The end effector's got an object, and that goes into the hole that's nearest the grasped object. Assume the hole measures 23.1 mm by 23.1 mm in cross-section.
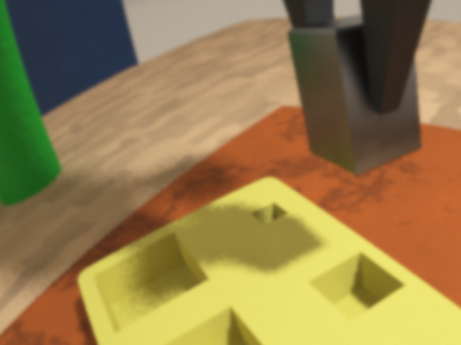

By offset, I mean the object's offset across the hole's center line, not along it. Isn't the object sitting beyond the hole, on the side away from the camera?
Yes

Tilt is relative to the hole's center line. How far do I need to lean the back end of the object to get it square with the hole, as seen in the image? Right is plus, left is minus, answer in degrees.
4°

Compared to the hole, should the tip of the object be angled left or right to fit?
Left.

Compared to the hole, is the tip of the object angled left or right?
Right.

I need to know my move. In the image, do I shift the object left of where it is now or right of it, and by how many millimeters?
Left of it, 5 mm

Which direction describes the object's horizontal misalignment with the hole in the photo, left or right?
Right

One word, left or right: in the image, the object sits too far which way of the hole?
right

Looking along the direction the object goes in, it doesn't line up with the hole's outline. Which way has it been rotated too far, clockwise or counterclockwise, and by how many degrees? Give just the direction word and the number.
clockwise 3

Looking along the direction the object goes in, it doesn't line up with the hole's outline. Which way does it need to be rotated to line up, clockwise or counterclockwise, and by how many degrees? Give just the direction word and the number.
counterclockwise 3

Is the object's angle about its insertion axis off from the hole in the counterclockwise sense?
No.

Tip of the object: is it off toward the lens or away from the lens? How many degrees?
Toward the lens, 4°

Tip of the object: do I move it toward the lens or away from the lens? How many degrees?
Away from the lens, 4°

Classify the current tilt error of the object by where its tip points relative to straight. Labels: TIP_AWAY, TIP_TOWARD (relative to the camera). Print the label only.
TIP_TOWARD
